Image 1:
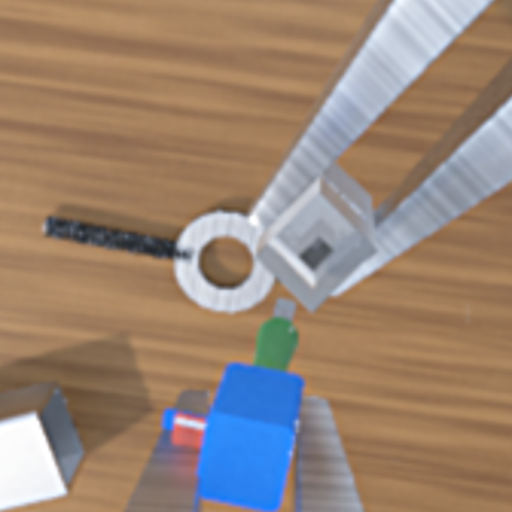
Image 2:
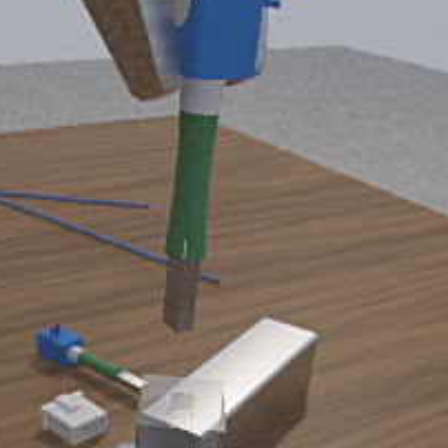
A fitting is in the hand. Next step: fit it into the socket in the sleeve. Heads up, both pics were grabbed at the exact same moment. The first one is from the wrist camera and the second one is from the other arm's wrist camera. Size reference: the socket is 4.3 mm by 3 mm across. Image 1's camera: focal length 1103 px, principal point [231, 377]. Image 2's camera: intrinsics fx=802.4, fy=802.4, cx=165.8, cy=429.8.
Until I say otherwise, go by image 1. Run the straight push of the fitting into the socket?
Not yet. Swing the fitting's back end 2° to the right, pivoting on its tip. Turn it 34° clockwise, as seen from its back end. Move the fitting 3.3 mm to the right and 6.3 mm nearer to the camera. Then slide it straight in.

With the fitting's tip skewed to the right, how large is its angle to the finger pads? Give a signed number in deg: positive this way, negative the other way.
+5

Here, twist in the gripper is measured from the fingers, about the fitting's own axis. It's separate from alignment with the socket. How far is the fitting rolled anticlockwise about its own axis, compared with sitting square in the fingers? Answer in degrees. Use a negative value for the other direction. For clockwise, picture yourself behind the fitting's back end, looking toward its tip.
-7

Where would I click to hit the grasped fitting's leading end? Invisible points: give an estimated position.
[284, 312]

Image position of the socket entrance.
[315, 253]

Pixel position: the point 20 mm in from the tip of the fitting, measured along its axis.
[269, 368]

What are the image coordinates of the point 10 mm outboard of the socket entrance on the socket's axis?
[314, 275]

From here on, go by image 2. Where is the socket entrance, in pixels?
[182, 401]

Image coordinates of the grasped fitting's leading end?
[177, 325]

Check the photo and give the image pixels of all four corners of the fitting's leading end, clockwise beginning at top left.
[162, 321], [177, 318], [192, 330], [176, 333]

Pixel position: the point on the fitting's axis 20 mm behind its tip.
[192, 174]

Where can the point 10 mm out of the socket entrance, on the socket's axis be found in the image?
[187, 333]

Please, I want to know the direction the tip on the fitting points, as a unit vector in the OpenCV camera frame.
[-0.09, 0.84, 0.54]

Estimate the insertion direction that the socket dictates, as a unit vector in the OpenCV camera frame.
[-0.05, 0.82, 0.57]

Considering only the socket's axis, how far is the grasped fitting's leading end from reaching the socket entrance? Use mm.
7.5 mm

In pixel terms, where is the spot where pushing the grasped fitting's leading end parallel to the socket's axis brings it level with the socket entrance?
[174, 374]

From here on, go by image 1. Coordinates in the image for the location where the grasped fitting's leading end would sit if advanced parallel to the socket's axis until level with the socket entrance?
[287, 295]

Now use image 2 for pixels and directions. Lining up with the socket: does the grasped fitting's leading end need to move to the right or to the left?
Right

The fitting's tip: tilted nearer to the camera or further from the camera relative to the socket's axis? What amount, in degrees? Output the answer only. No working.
2° nearer
